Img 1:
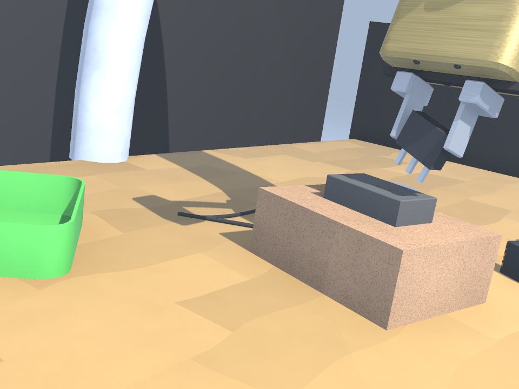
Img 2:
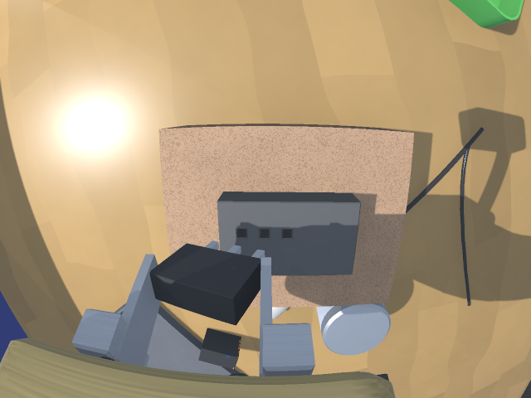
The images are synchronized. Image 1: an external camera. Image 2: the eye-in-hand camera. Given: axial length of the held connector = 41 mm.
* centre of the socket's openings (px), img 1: (390, 190)
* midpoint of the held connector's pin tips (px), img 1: (408, 172)
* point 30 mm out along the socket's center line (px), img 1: (398, 151)
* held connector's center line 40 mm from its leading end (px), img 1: (435, 125)
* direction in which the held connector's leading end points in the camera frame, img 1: [-0.37, 0.82, 0.44]
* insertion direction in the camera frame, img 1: [-0.14, 0.96, 0.24]
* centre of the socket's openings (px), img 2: (264, 234)
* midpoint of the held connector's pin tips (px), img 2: (237, 248)
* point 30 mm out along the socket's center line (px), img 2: (262, 261)
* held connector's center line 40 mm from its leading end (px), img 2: (191, 297)
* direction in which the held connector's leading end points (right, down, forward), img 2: [0.35, -0.31, 0.88]
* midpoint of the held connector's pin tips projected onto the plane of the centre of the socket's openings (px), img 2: (241, 234)
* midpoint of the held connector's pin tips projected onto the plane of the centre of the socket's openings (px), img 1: (403, 194)
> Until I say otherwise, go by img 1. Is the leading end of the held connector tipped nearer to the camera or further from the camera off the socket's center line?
further
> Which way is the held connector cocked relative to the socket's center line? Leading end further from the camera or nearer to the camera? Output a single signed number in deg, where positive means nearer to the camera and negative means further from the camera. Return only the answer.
-9
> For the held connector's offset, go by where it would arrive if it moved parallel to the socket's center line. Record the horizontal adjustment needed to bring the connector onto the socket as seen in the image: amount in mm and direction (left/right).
10 mm left
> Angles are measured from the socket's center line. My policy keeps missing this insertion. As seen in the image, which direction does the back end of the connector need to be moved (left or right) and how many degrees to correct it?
Left, 17 degrees
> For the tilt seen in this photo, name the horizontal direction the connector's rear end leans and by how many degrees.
Right, 17°
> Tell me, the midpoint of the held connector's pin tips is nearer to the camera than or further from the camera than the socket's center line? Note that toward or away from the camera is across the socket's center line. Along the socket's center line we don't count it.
nearer
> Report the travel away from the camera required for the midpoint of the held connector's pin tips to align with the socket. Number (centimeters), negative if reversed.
+0.7
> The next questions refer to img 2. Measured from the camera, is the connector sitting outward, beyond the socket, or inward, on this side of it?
Outward
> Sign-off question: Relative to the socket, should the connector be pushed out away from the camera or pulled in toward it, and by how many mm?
In toward the camera, 2 mm
